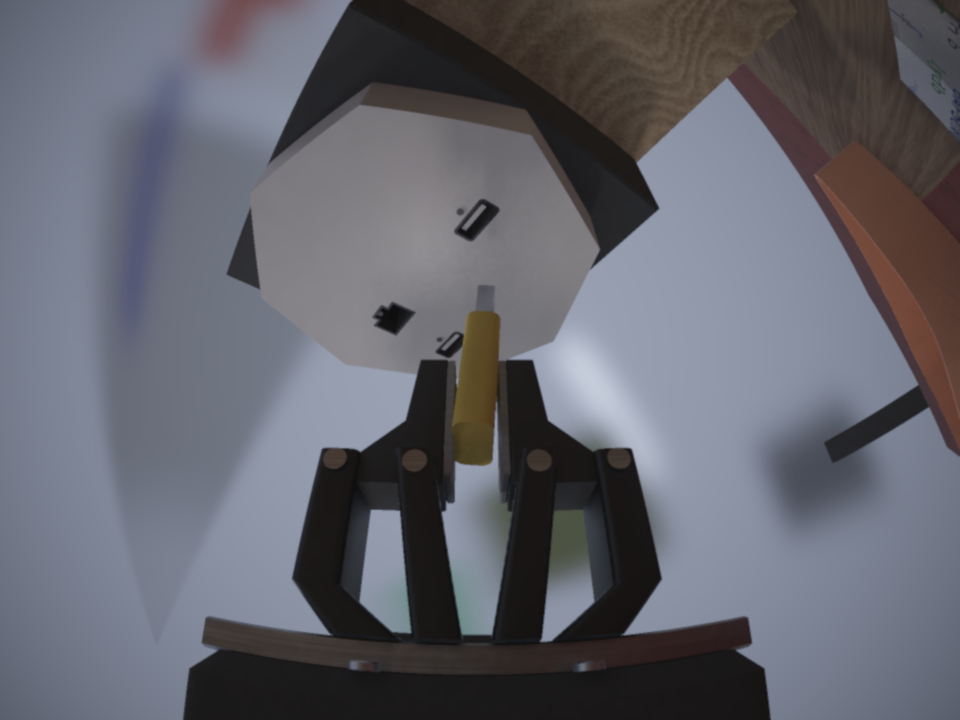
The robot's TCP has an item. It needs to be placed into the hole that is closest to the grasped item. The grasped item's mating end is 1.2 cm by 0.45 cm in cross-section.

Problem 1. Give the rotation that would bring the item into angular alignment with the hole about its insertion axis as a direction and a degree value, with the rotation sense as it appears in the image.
clockwise 35 deg
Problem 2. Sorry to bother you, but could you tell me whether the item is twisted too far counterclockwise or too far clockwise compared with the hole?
Counterclockwise
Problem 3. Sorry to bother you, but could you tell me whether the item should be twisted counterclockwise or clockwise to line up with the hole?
Clockwise
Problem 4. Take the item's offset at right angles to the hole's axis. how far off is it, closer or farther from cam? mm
farther, 14.5 mm
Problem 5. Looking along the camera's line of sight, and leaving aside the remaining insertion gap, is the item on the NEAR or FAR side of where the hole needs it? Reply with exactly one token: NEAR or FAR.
FAR
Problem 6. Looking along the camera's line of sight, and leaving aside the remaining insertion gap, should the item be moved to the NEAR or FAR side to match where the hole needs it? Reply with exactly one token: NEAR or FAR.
NEAR
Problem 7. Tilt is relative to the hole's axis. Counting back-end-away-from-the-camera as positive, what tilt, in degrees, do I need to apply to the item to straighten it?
6 degrees
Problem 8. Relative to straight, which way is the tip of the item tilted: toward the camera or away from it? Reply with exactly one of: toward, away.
away
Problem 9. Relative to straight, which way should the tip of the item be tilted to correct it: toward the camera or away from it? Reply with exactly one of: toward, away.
toward
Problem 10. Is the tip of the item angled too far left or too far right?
Too far right
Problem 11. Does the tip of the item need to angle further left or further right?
Further left
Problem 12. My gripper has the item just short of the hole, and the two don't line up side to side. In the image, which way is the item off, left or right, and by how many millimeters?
Right, 2.6 mm
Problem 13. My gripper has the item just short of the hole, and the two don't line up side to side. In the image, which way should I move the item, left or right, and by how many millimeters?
Left, 2.6 mm
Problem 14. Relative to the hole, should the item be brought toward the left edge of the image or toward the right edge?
It should be brought toward the left edge.
